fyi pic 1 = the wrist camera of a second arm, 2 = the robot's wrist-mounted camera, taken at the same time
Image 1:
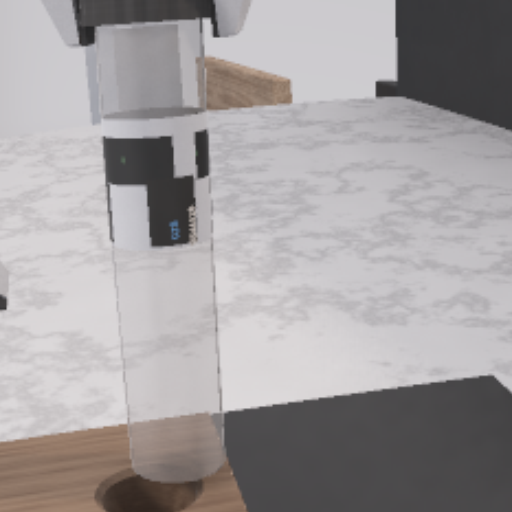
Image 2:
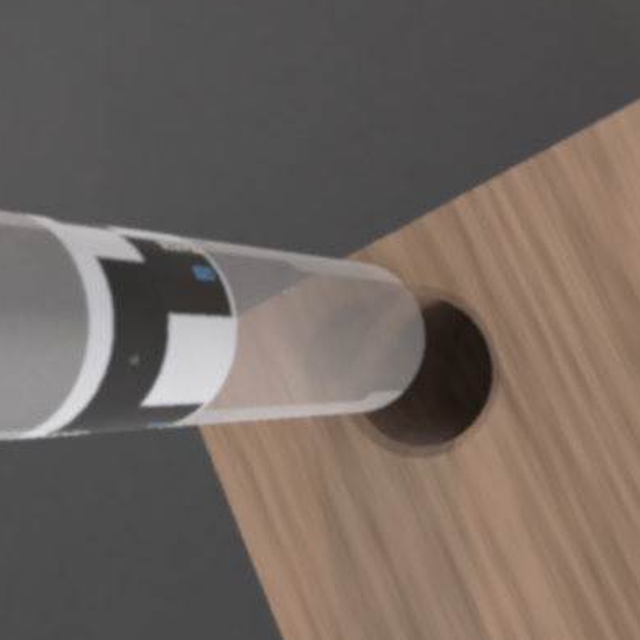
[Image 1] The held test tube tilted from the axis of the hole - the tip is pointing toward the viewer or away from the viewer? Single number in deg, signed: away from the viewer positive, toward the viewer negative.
-2.0
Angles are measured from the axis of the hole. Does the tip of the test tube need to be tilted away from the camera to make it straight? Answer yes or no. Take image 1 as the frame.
yes
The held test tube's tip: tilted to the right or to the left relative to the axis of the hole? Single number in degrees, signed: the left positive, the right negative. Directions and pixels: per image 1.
1.2
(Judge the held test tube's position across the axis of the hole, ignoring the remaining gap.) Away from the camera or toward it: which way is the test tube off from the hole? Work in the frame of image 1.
away
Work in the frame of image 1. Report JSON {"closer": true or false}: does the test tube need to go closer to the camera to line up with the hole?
{"closer": true}
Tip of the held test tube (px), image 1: (178, 463)
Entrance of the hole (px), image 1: (148, 490)
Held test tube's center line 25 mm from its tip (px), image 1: (172, 388)
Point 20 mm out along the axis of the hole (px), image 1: (141, 431)
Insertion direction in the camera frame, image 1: [0.05, 0.86, 0.51]
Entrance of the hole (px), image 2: (416, 371)
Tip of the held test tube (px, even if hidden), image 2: (357, 337)
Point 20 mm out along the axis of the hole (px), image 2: (377, 372)
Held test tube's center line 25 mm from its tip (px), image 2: (297, 335)
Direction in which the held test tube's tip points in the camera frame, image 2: [0.49, 0.04, 0.87]
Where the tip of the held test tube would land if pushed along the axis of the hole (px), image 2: (365, 337)
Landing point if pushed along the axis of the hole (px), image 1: (179, 474)
